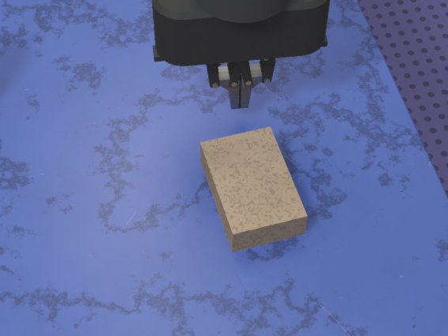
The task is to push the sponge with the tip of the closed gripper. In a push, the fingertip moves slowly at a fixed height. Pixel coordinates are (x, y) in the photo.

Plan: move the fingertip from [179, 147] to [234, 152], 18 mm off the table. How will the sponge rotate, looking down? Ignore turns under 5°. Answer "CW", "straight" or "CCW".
CW
